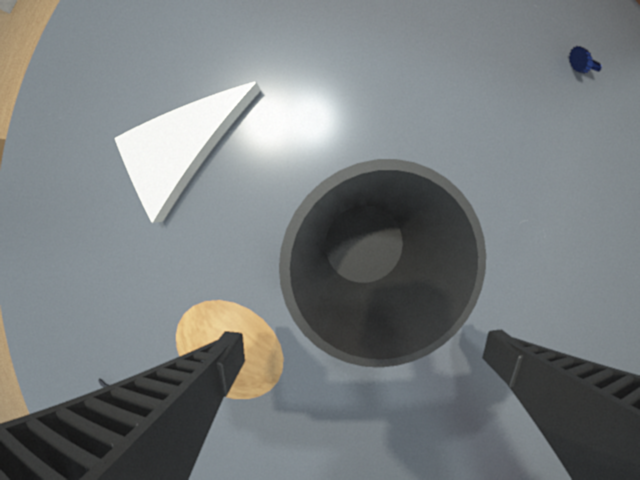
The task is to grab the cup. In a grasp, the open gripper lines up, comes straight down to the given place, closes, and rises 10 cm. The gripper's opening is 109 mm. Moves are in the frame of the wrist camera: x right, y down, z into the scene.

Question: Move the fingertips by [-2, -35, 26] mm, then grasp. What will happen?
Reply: It's held firmly, and lifts cleanly.

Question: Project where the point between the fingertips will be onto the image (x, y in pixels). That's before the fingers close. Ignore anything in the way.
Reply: [361, 265]

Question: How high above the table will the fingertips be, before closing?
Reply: 23 mm

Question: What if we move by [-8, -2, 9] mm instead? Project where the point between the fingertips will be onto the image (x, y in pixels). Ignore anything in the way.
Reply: [350, 342]

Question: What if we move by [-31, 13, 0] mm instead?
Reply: [299, 381]

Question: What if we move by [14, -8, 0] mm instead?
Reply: [404, 333]

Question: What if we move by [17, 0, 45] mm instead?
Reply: [386, 321]

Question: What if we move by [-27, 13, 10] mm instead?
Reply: [309, 371]

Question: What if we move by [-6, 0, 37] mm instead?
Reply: [348, 328]

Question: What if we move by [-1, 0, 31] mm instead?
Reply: [359, 330]

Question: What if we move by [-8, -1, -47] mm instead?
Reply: [374, 415]
